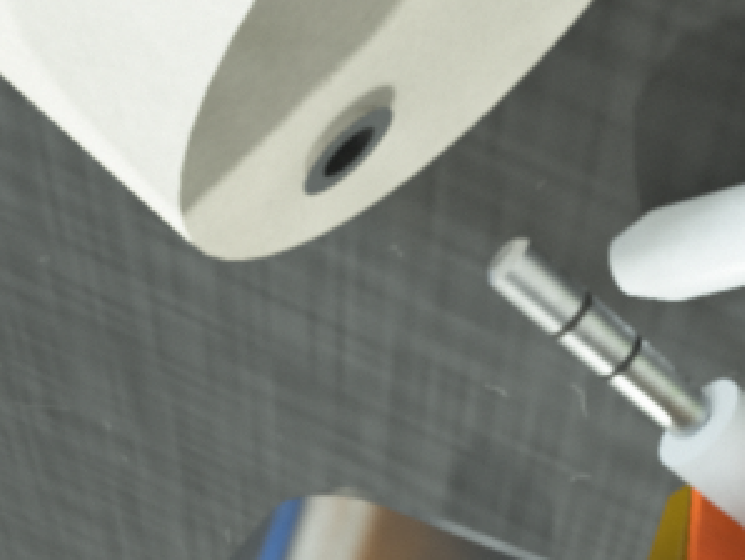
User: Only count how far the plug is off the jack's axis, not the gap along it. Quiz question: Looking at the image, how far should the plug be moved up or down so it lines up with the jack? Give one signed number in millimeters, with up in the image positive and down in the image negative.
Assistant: -3 mm
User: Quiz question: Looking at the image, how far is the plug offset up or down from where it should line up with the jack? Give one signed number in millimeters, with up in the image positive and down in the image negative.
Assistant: +3 mm
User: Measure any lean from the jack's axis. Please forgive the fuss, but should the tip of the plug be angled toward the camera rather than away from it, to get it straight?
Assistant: No
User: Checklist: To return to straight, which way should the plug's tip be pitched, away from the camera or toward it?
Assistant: The tip should be pitched 17° away from the camera.
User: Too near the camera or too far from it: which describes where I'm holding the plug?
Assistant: Too far from it.
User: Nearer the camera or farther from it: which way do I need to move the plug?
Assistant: Nearer the camera.
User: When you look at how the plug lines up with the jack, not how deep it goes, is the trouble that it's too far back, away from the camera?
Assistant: Yes
